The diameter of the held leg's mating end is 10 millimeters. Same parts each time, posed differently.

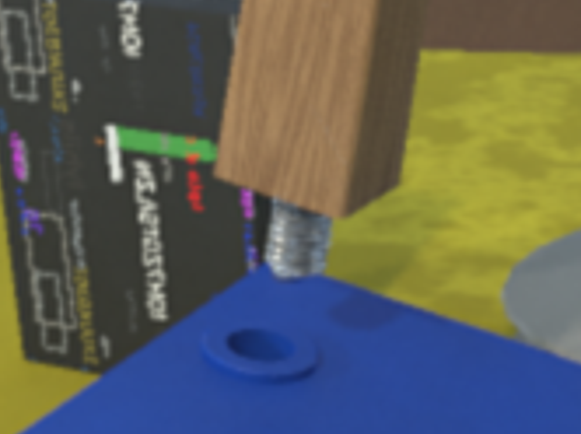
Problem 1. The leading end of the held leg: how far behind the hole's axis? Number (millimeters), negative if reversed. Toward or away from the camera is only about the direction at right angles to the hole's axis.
-1.5
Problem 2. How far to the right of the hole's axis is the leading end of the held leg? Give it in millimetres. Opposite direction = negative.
3.9
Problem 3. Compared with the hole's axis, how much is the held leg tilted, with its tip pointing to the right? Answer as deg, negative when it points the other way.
-2
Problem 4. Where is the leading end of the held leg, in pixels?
[295, 263]
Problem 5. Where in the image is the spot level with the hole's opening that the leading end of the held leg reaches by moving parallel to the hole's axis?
[283, 352]
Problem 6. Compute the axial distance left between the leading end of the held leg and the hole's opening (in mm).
16.2 mm

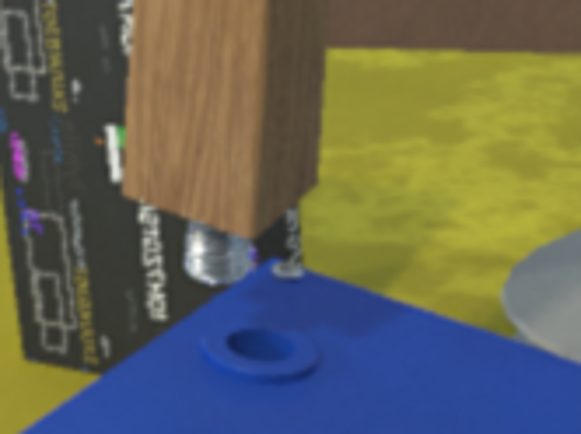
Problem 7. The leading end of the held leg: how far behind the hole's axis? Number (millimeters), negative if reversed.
-6.9
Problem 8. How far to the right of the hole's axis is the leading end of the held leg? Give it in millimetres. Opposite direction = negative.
-8.3
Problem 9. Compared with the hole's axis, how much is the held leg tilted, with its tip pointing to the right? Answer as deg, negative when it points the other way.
2
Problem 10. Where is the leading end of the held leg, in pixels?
[216, 268]
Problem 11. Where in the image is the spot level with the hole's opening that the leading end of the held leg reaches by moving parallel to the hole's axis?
[207, 358]
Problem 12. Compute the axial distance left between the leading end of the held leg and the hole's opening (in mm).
16.0 mm

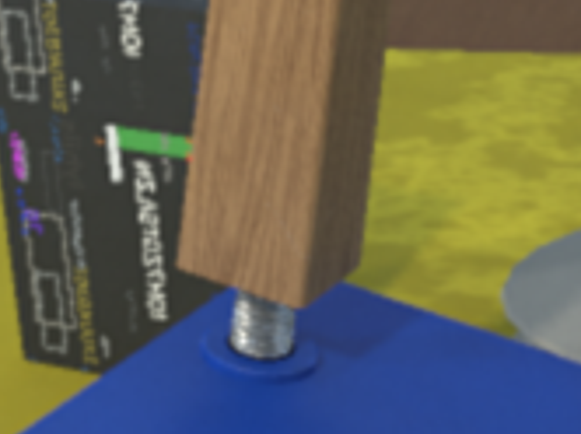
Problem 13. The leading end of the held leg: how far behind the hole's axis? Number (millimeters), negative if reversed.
0.0
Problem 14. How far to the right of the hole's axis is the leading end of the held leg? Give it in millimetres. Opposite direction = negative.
0.0
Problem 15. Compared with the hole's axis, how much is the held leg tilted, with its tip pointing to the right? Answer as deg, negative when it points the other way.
0
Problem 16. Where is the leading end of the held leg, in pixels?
[260, 344]
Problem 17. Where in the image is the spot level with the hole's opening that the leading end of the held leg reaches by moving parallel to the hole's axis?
[260, 345]
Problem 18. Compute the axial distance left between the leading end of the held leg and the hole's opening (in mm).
0.2 mm

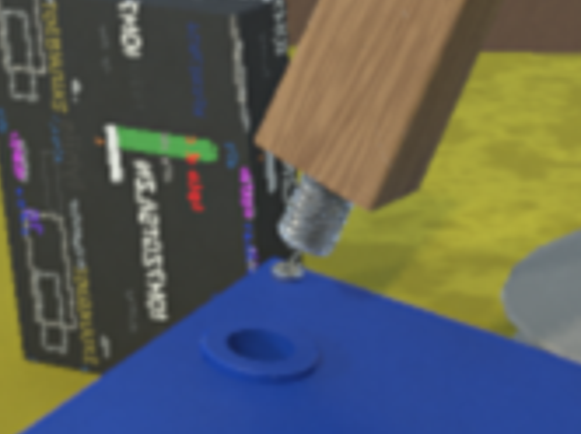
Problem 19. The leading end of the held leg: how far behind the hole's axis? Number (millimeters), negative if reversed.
13.8
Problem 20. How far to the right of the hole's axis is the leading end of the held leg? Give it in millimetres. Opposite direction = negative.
5.1
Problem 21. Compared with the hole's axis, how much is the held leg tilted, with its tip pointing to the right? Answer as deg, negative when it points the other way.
-16
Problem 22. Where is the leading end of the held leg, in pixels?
[305, 240]
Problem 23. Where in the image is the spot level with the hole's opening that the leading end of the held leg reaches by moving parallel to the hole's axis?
[295, 313]
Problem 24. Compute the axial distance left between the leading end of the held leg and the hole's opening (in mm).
13.7 mm

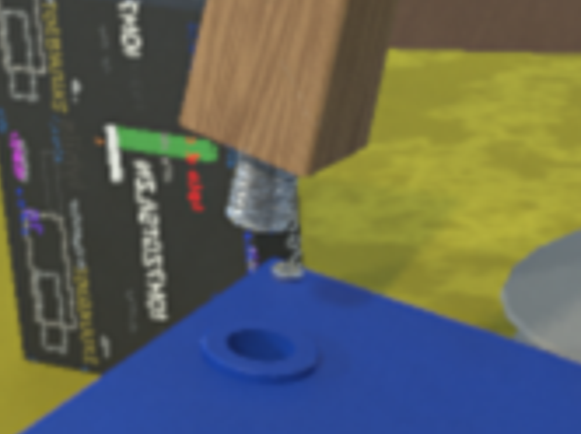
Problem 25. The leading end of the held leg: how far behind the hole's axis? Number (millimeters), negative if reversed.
-0.2
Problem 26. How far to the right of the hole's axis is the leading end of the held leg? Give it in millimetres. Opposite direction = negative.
-3.0
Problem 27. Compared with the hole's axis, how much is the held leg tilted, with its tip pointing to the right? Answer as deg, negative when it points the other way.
-5
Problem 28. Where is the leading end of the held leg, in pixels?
[257, 218]
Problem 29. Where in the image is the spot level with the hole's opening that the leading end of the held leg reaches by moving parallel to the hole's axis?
[242, 343]
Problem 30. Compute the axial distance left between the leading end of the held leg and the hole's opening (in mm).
22.4 mm

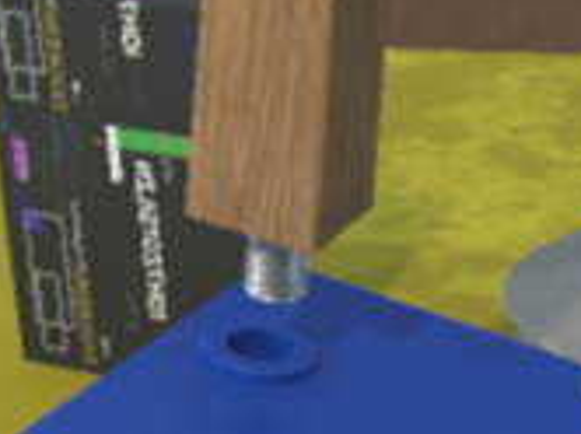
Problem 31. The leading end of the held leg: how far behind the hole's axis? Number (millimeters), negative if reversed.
-1.3
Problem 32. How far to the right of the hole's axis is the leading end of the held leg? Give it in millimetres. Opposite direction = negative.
1.3
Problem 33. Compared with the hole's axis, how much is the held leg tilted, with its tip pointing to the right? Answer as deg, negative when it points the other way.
2
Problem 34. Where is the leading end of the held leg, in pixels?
[275, 290]
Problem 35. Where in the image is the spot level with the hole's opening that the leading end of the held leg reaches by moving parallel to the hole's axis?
[268, 349]
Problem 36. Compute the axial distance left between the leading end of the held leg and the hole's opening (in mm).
10.9 mm

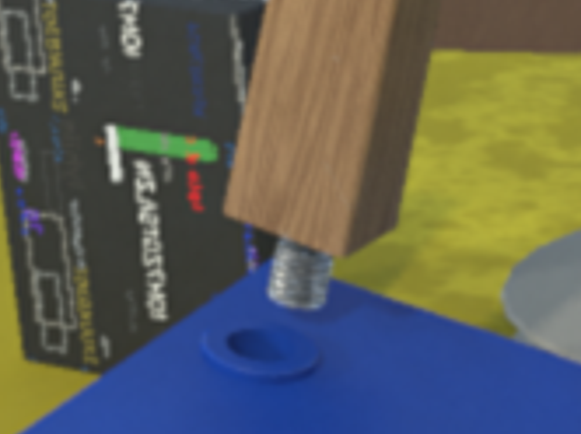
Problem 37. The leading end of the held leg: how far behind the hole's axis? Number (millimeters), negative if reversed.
13.6
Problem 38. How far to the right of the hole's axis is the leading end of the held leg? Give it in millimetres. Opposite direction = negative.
4.8
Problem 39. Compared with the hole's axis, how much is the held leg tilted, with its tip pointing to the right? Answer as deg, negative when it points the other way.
-4
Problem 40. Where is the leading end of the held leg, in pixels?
[295, 298]
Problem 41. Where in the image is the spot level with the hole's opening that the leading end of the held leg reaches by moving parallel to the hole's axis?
[293, 313]
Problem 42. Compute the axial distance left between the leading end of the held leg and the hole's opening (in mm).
2.9 mm

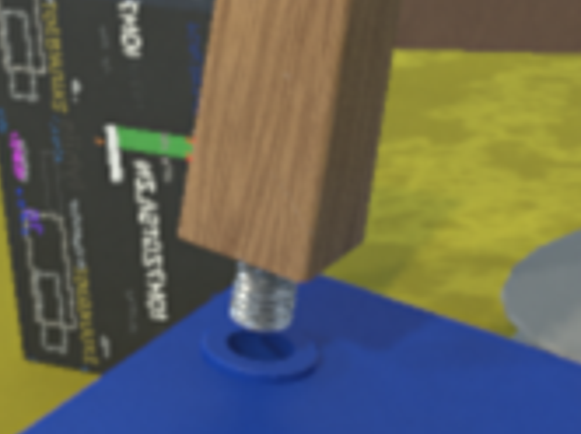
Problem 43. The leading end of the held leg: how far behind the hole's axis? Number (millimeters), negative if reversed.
-3.0
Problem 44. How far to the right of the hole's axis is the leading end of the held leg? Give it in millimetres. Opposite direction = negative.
-0.6
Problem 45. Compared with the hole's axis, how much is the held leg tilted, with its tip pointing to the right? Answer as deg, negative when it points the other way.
-2
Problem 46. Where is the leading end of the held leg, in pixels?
[260, 318]
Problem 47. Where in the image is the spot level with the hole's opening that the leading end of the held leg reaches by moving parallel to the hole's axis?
[256, 352]
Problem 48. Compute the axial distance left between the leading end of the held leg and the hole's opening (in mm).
6.4 mm
